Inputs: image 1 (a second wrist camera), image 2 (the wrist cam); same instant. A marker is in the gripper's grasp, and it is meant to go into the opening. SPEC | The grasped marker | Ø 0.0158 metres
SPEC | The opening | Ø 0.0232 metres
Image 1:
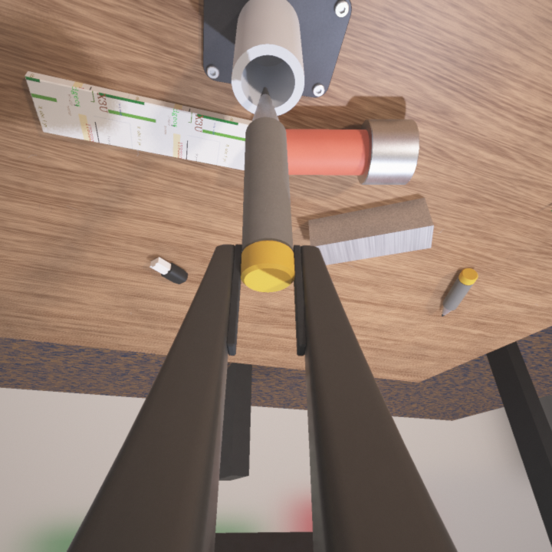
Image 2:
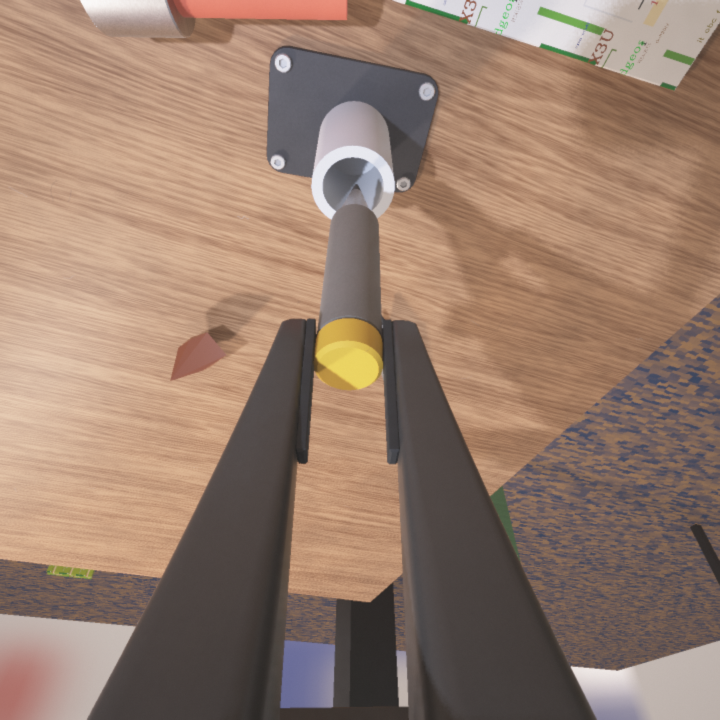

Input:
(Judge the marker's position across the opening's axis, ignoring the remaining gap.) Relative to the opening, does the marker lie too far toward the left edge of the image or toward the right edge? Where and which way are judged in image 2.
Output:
It lies too far toward the right edge.

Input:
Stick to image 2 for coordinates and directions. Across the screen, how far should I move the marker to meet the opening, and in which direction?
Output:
1.2 mm to the left

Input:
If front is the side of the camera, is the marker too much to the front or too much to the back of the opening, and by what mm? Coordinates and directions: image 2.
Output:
Too much to the front, 1.5 mm.
